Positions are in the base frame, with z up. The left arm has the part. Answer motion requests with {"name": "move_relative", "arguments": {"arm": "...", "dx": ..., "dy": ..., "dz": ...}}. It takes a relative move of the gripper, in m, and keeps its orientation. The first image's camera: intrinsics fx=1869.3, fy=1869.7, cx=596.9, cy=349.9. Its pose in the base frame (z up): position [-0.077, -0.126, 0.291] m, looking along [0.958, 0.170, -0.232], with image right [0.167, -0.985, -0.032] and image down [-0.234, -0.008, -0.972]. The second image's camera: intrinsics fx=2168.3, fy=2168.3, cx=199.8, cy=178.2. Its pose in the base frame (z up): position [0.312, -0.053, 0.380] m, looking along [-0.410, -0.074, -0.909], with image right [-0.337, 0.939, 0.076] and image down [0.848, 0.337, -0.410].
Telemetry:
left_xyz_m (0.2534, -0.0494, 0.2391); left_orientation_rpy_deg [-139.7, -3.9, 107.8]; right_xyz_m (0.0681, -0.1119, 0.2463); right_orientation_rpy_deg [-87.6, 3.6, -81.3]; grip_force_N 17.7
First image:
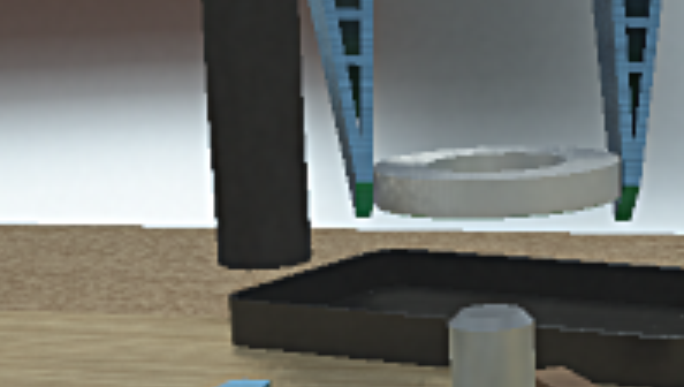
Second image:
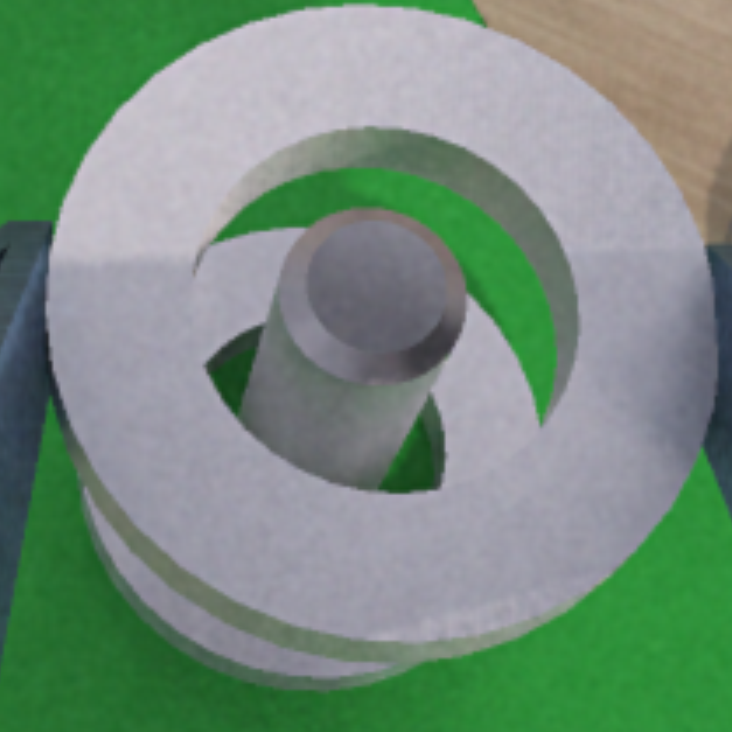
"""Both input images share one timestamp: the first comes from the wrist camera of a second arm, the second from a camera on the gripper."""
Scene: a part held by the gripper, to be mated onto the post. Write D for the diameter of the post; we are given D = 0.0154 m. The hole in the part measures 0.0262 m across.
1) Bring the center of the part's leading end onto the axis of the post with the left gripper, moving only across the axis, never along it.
{"name": "move_relative", "arguments": {"arm": "left", "dx": -0.0118, "dy": -0.0004, "dz": 0.0000}}
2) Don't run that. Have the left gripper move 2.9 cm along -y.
{"name": "move_relative", "arguments": {"arm": "left", "dx": 0.0000, "dy": -0.0290, "dz": 0.0000}}
